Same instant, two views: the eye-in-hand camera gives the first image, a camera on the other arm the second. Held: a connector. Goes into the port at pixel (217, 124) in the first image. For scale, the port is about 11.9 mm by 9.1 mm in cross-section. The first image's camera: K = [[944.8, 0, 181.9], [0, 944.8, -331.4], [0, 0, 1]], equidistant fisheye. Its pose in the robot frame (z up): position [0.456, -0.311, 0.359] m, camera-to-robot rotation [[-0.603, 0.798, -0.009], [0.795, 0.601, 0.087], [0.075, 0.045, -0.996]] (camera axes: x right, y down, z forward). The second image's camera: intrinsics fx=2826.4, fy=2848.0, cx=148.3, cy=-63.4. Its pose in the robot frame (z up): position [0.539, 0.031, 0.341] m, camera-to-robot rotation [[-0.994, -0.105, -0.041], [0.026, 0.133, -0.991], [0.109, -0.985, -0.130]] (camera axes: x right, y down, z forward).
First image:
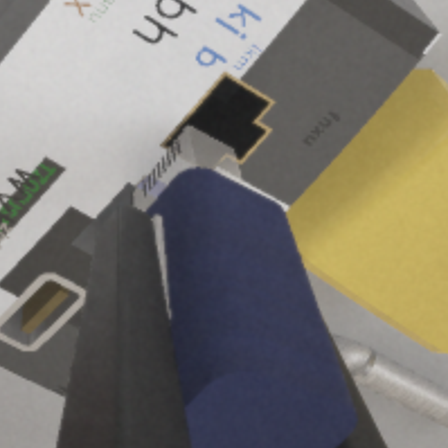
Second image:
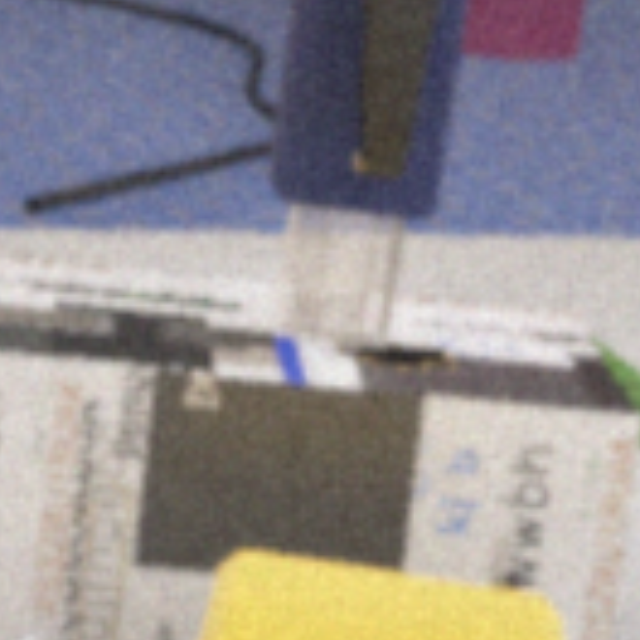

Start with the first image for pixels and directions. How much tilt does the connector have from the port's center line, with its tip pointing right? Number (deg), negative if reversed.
-1
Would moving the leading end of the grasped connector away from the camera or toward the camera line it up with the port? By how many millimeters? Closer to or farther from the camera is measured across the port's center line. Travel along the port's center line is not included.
Toward, 5.1 mm
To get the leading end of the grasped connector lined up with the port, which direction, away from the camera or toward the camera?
Toward
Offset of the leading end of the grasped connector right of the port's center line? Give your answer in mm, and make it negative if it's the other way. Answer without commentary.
-5.0
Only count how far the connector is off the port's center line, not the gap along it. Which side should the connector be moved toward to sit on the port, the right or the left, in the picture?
right
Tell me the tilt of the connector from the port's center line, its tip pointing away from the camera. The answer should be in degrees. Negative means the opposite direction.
1
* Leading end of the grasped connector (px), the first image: (182, 170)
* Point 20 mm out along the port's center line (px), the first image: (238, 218)
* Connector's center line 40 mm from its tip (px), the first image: (225, 398)
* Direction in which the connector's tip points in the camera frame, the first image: [-0.09, -0.02, 1.00]
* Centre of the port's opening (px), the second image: (393, 352)
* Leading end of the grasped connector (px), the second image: (329, 335)
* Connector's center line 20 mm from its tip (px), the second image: (356, 154)
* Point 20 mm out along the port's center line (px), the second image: (415, 171)
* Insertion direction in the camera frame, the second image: [-0.11, 0.99, 0.13]
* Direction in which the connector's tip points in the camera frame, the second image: [-0.14, 0.98, 0.12]
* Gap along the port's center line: 1.2 mm
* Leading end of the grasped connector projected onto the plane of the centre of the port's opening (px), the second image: (328, 345)
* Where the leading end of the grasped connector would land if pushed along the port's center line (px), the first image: (182, 165)
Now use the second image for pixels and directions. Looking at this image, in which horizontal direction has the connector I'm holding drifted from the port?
To the left.
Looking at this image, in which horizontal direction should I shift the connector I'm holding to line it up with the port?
To the right.
